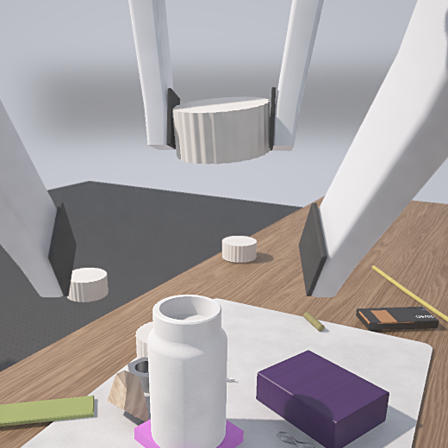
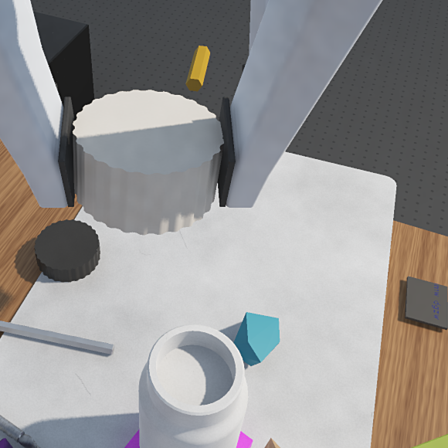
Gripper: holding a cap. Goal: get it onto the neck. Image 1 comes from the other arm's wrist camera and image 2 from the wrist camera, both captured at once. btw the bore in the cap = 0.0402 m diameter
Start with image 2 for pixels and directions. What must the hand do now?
Swing the cap's tail end 3.0 deg left and 6.6 deg towards the camera, pivoting on its leading end. Move the cap 21.4 mm right and 12.4 mm towards the camera. Then push it straight on.
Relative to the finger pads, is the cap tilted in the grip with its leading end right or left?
Left
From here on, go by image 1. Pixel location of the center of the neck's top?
(187, 307)
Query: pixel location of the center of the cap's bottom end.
(223, 151)
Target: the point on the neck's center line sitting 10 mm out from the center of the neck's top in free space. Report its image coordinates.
(187, 291)
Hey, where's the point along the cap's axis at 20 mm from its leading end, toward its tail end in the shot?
(220, 108)
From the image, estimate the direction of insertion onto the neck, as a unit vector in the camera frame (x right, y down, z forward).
[0.01, 0.94, 0.34]
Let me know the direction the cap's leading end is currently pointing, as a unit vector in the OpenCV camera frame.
[0.09, 0.90, 0.43]
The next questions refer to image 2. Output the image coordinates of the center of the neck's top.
(195, 366)
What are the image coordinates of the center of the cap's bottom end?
(144, 186)
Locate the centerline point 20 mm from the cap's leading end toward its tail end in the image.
(148, 133)
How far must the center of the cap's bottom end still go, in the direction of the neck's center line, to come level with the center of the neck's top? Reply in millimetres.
88.9 mm
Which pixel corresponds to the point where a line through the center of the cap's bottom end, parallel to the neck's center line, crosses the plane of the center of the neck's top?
(145, 334)
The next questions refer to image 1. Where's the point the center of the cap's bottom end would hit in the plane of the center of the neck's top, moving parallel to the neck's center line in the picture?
(220, 320)
